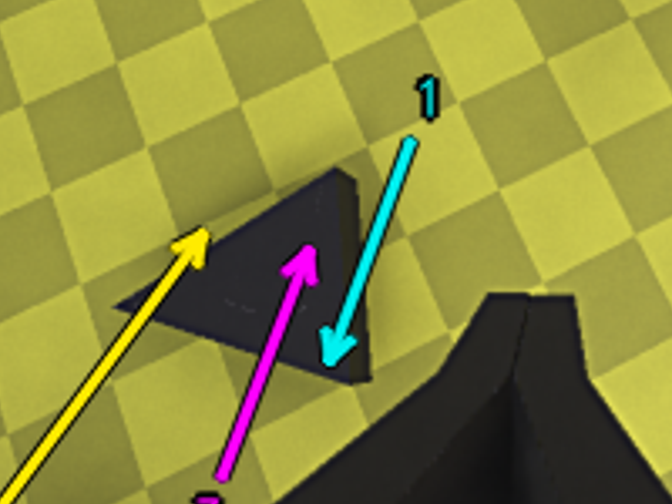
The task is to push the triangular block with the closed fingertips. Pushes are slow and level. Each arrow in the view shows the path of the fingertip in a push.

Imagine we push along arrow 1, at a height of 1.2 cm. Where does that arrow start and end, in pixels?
From (410, 141) to (329, 361)

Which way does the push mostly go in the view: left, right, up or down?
down

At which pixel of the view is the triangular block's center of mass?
(281, 286)

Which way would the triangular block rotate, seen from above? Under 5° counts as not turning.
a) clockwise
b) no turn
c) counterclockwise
a
